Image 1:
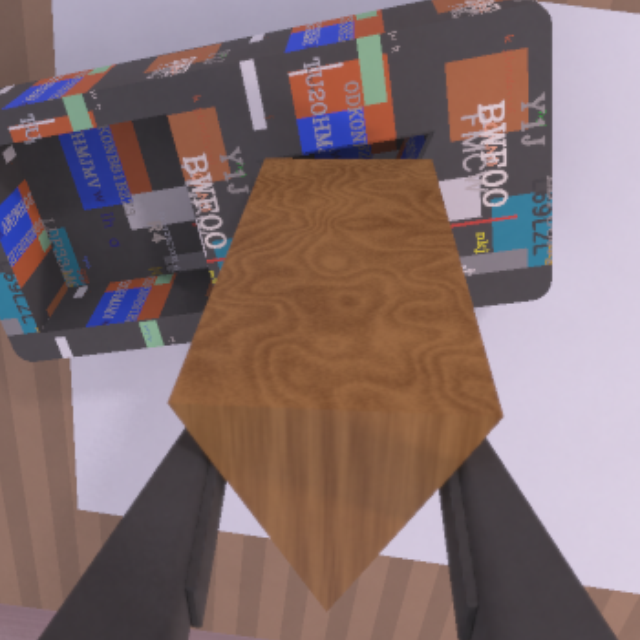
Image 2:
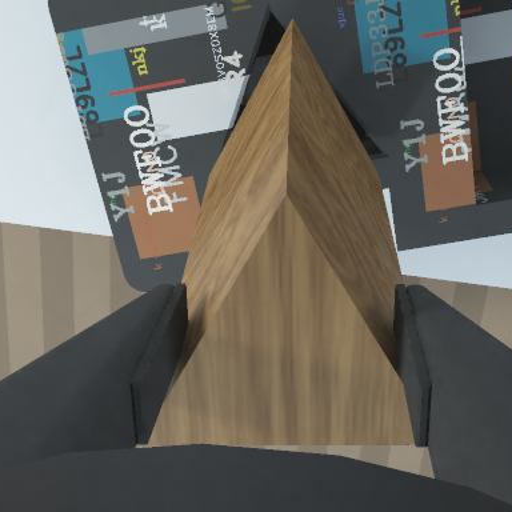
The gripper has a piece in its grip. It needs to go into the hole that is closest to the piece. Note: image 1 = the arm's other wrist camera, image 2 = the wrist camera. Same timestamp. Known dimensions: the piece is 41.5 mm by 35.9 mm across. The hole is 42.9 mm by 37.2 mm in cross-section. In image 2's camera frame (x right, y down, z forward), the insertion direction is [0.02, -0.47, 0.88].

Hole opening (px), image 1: (350, 194)
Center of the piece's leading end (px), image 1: (345, 204)
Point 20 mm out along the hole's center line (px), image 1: (350, 225)
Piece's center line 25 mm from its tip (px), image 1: (343, 240)
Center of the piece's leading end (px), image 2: (293, 125)
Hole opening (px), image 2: (289, 118)
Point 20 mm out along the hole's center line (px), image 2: (287, 137)
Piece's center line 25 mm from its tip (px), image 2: (292, 158)
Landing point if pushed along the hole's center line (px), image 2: (294, 119)
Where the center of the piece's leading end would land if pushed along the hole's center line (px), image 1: (346, 194)
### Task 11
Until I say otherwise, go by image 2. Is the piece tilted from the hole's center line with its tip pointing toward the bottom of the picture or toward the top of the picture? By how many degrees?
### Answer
4° up
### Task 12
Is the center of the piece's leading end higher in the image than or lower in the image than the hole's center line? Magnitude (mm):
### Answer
0.0 mm
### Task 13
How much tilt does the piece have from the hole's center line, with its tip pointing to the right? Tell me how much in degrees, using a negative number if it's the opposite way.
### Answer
-1
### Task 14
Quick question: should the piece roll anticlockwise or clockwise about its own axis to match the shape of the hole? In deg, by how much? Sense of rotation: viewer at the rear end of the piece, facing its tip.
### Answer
10° anticlockwise
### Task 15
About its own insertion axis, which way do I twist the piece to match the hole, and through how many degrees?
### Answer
Counterclockwise, through 10 degrees.
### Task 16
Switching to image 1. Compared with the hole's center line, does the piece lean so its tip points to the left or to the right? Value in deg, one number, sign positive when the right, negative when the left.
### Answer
+1
